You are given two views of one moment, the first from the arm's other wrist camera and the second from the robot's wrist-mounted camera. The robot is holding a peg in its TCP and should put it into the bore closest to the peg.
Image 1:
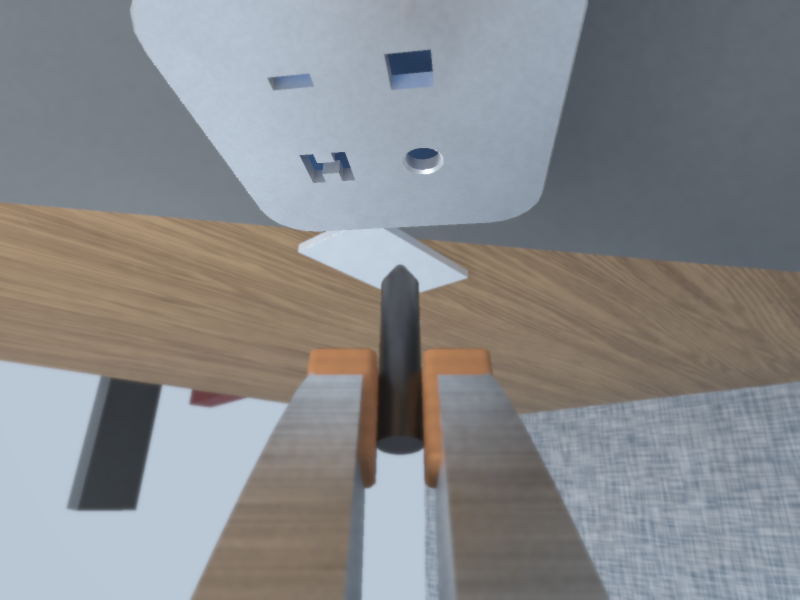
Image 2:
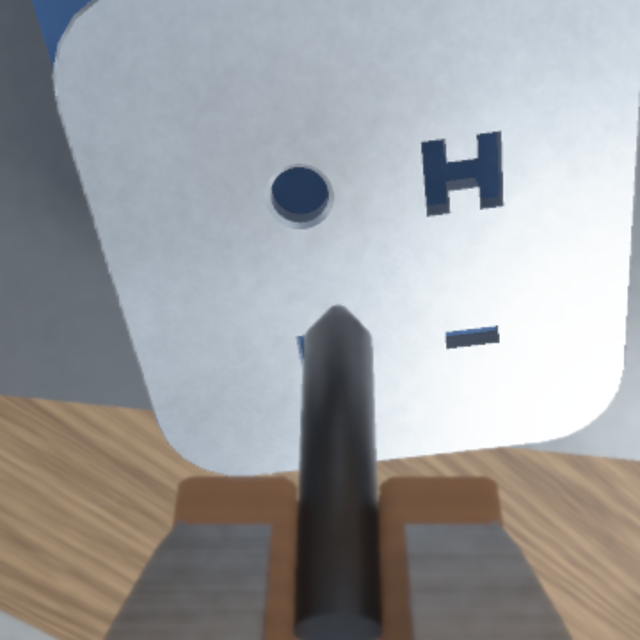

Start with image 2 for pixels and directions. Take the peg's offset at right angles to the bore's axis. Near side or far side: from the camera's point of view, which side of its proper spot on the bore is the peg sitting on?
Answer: Far side
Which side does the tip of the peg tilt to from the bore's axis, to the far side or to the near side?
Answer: near side
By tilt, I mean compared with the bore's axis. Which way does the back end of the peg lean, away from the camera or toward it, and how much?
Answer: Away from the camera, 17 degrees.
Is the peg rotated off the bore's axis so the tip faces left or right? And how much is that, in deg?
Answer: right, 1 deg
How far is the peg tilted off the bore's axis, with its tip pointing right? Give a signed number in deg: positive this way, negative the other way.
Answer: 1
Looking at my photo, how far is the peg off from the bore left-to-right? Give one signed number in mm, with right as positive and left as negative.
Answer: +4.0 mm
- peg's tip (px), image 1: (400,268)
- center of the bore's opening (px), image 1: (423,161)
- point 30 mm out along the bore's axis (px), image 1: (422,305)
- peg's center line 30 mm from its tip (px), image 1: (400,436)
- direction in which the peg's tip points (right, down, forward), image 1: [0.00, -0.77, 0.63]
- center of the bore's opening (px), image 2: (299,197)
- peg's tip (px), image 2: (338,312)
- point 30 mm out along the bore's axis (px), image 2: (293,328)
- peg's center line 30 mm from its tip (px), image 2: (338,615)
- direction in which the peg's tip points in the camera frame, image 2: [0.00, -0.77, 0.63]
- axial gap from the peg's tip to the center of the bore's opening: 23.9 mm
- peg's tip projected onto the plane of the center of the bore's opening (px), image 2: (334,212)
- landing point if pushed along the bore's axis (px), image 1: (402,154)
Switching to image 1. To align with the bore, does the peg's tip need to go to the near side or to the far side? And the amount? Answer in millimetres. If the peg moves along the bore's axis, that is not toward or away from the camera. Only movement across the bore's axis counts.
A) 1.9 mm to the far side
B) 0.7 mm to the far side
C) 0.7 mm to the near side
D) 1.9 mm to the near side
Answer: A
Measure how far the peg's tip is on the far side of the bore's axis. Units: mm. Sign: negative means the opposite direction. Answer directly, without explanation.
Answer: -1.9
